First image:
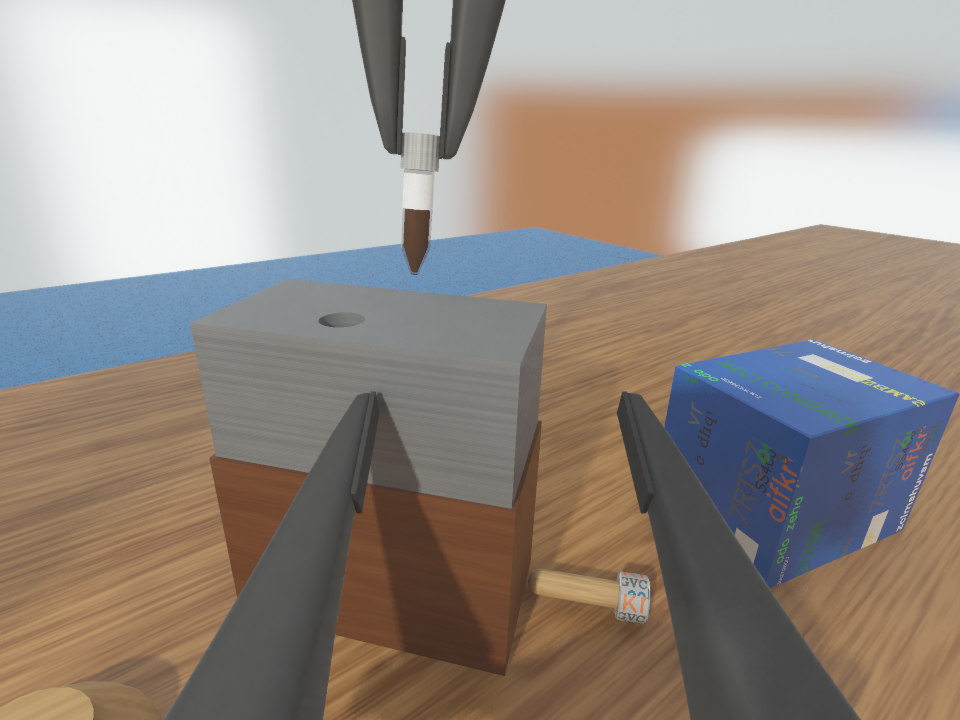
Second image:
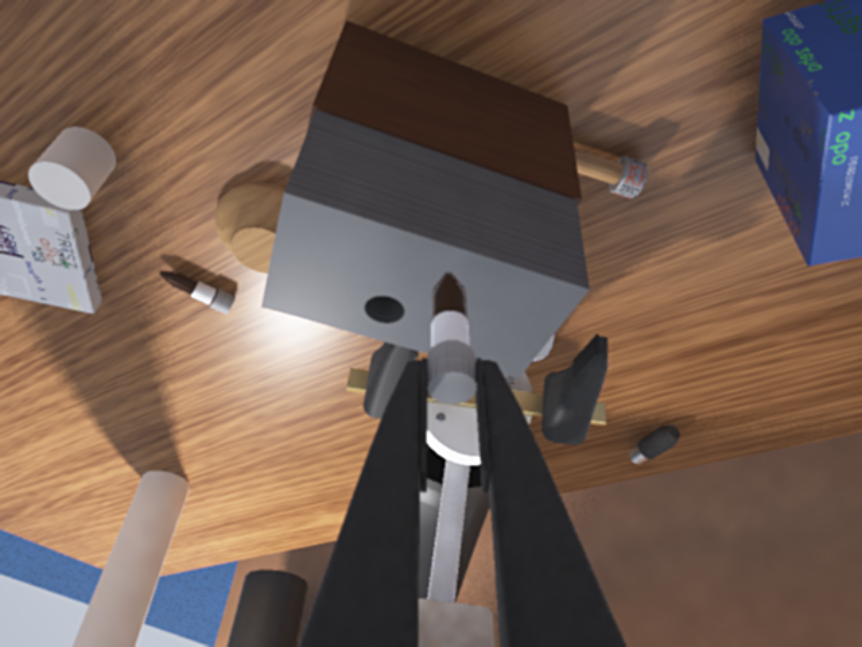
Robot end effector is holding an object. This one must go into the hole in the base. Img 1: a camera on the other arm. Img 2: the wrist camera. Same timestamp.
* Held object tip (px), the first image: [414, 274]
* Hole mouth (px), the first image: [342, 319]
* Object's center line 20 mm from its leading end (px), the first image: [417, 211]
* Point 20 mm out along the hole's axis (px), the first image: [336, 250]
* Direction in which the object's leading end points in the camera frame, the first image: [-0.09, 0.95, 0.30]
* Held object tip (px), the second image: [448, 274]
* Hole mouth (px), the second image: [384, 309]
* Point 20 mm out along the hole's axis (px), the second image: [376, 358]
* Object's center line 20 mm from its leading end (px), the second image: [450, 322]
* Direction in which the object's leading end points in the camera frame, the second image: [0.00, -0.69, 0.73]
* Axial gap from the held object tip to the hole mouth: 7.2 mm
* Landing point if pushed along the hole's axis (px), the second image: [449, 257]
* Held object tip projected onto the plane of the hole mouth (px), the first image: [414, 295]
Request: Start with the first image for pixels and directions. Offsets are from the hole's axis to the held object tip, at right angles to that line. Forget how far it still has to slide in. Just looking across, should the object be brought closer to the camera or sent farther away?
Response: closer
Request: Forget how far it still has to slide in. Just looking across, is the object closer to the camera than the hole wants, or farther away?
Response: farther away
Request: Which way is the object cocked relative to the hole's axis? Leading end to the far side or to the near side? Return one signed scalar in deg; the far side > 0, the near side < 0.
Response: -5
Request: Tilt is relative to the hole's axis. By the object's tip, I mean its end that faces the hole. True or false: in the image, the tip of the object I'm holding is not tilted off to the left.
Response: False
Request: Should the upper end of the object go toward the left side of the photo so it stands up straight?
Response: Yes
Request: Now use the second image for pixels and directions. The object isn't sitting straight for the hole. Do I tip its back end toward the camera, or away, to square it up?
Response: Away
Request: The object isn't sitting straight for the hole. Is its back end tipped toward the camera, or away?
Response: Toward
